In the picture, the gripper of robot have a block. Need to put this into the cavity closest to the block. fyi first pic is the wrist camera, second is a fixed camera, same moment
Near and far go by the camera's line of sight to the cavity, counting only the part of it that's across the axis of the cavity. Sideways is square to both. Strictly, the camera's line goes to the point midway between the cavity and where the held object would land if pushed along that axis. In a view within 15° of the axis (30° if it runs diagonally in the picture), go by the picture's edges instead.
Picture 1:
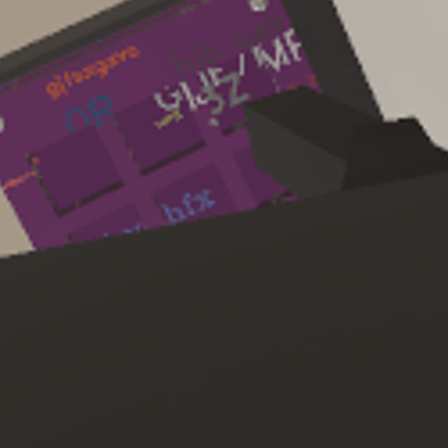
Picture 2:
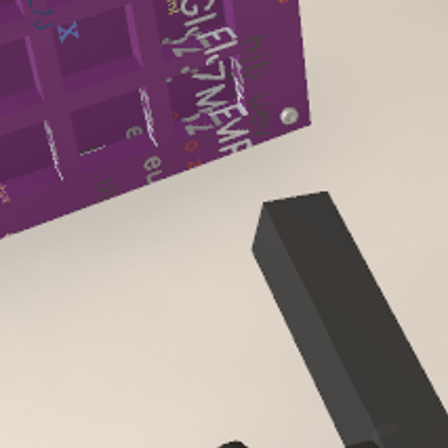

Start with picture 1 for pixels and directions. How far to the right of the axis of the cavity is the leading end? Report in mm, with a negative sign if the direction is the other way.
2

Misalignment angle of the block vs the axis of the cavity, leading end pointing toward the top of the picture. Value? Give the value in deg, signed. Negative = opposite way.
-1

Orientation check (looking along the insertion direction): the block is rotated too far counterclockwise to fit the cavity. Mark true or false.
False

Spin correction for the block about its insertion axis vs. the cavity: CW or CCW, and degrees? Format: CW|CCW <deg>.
CCW 12

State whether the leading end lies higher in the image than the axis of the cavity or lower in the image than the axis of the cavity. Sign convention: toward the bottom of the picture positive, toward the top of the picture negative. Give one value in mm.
-1

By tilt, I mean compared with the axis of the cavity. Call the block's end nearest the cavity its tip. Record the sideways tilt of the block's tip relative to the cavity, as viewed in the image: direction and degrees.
Left, 11°

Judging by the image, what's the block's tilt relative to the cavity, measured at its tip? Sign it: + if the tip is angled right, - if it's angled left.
-11°
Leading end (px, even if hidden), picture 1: [278, 125]
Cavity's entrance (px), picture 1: [241, 91]
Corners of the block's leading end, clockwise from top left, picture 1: [244, 104], [300, 88], [311, 144], [256, 162]
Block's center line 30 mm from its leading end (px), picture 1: [331, 155]
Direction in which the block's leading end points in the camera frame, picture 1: [-0.44, -0.10, 0.89]
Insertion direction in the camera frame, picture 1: [-0.27, -0.12, 0.95]
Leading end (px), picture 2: [288, 218]
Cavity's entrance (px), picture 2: [207, 97]
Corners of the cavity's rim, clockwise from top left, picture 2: [166, 79], [239, 54], [247, 114], [176, 140]
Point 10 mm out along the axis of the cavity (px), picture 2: [224, 121]
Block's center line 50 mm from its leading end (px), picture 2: [387, 415]
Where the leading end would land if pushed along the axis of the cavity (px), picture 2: [208, 106]
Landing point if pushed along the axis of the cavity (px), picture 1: [250, 87]
